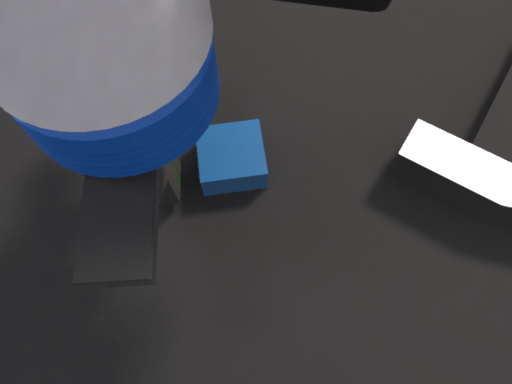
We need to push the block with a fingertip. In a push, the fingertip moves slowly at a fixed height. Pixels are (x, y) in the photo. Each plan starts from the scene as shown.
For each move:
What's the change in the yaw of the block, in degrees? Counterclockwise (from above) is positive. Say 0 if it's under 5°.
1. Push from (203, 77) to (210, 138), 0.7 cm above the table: 17
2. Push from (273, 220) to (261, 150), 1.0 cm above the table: 52
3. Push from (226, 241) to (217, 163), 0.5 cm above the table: -22
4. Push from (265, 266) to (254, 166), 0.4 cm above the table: 34
